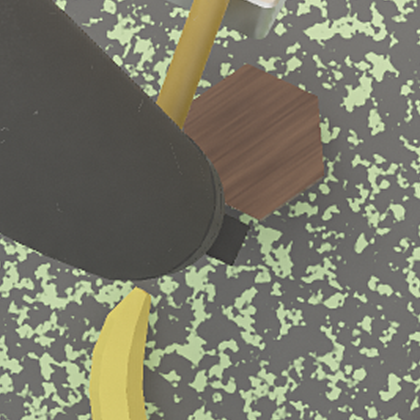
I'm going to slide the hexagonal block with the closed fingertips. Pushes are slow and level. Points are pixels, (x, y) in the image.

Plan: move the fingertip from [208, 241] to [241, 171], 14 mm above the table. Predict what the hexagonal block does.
It slides along with almost no turn.
